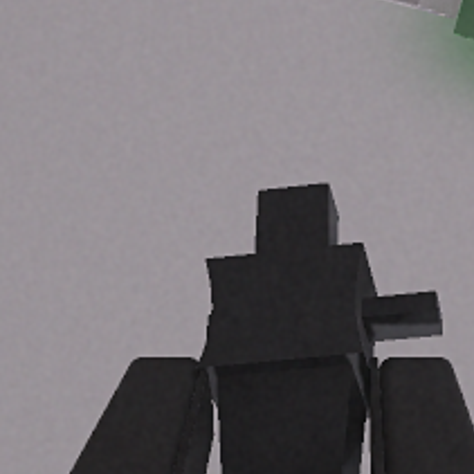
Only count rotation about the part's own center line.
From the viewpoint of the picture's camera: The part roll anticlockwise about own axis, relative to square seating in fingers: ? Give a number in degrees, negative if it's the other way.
10
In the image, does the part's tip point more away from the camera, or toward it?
Away
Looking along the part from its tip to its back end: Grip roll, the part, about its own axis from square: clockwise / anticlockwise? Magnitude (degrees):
Clockwise, 10°
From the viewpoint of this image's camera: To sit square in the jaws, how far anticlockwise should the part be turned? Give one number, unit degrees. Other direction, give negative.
-10
